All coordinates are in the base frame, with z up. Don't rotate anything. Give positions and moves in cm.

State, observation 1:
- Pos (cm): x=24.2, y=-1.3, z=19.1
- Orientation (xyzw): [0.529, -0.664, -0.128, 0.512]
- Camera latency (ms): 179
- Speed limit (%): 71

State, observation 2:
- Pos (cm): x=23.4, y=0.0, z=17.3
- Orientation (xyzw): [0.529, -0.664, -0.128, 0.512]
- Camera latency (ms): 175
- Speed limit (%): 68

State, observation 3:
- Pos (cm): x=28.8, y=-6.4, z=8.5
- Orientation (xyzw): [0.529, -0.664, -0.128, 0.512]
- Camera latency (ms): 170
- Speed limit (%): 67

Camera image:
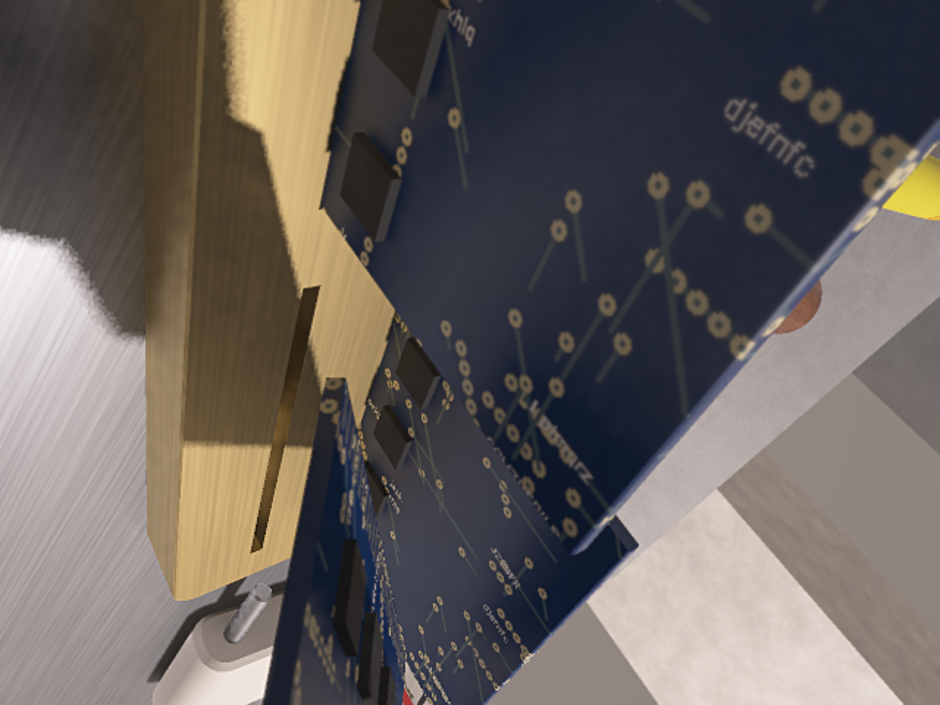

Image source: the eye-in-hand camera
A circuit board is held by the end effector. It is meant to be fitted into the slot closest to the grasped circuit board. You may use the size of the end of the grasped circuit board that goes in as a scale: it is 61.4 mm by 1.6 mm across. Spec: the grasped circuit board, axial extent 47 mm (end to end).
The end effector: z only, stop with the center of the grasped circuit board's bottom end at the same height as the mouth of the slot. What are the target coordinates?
x=28.8, y=-6.4, z=6.0
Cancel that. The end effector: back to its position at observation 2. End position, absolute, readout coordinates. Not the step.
x=23.4, y=0.0, z=17.3
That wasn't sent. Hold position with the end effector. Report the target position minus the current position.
x=0.0, y=0.0, z=0.0
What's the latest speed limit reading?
67%
